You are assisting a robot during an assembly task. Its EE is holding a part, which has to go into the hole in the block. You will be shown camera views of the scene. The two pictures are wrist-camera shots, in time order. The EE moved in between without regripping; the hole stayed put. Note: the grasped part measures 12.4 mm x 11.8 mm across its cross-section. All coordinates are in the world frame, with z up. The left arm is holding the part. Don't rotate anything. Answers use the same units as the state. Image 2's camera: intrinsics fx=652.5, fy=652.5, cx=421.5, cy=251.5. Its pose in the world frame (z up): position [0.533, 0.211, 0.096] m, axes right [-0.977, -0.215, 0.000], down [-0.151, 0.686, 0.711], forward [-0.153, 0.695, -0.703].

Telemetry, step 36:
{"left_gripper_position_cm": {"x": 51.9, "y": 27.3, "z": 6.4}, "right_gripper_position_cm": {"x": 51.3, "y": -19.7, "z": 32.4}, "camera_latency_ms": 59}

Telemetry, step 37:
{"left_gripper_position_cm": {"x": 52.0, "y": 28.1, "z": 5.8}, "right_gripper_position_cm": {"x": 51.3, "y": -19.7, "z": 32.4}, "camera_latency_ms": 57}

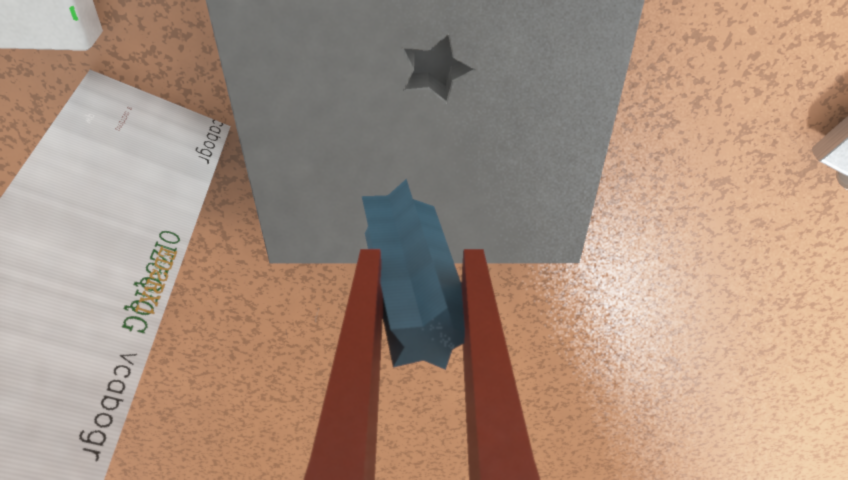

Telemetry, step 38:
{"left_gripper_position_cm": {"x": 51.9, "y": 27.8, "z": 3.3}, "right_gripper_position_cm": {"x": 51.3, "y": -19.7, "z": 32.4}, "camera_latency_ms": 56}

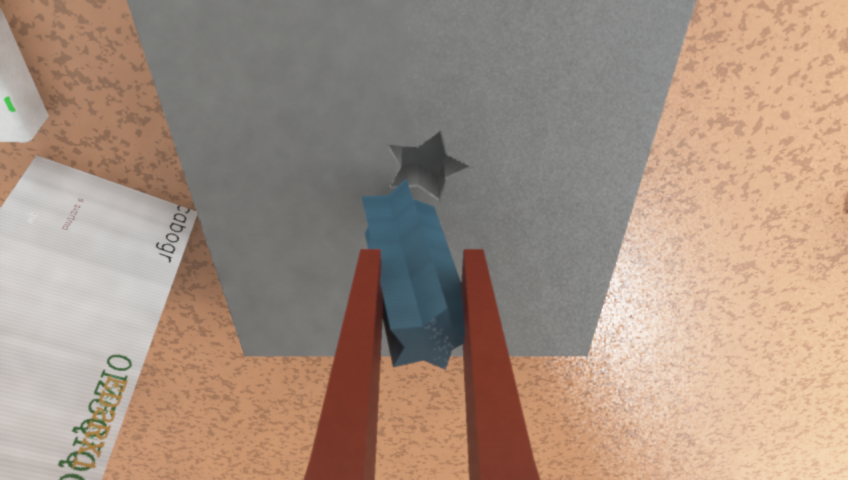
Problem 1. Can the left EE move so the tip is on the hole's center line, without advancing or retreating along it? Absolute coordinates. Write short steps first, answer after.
Now at {"x": 51.9, "y": 27.8, "z": 3.3}
Move by {"x": -0.3, "y": -0.7, "z": 0.0}
x: 51.9 - 0.3 = 51.6
y: 27.8 - 0.7 = 27.1
z: 3.3 + 0.0 = 3.3
=> {"x": 51.6, "y": 27.1, "z": 3.3}
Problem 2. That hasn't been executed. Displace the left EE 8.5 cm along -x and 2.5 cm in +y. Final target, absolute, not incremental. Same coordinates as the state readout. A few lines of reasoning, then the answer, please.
Now at {"x": 51.9, "y": 27.8, "z": 3.3}
Move by {"x": -8.5, "y": 2.5, "z": 0.0}
x: 51.9 - 8.5 = 43.4
y: 27.8 + 2.5 = 30.3
z: 3.3 + 0.0 = 3.3
=> {"x": 43.4, "y": 30.3, "z": 3.3}
